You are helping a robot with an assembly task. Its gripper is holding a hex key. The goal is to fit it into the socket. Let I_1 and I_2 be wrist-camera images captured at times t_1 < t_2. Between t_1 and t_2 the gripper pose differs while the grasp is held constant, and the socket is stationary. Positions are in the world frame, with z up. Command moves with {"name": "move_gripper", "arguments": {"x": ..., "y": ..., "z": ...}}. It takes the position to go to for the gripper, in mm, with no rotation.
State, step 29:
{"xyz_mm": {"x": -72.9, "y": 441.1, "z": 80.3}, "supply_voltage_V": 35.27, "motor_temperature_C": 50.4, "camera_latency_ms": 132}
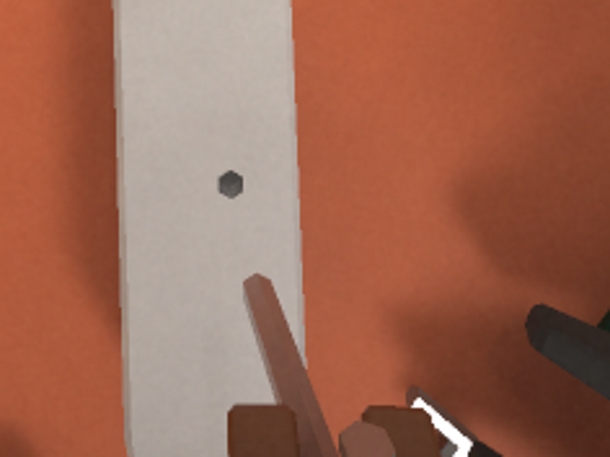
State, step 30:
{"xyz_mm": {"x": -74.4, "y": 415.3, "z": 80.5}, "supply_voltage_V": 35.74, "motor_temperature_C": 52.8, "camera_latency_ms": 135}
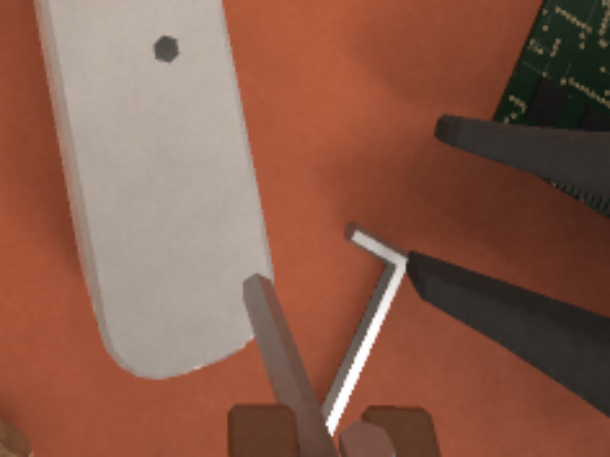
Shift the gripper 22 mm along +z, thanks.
{"name": "move_gripper", "arguments": {"x": -74.4, "y": 415.3, "z": 102.5}}
